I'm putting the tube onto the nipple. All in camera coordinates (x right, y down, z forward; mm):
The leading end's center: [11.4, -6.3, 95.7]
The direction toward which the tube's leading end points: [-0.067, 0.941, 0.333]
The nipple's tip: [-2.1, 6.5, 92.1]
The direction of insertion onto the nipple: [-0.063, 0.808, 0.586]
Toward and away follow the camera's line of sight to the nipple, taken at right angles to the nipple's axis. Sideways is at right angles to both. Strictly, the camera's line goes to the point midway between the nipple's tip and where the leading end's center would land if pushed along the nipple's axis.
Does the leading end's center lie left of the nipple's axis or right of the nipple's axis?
right
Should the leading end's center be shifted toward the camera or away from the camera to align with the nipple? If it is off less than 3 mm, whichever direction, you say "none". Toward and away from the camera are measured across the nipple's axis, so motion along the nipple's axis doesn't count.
toward
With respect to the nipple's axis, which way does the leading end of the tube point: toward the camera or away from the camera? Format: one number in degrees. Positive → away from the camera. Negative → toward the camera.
-16
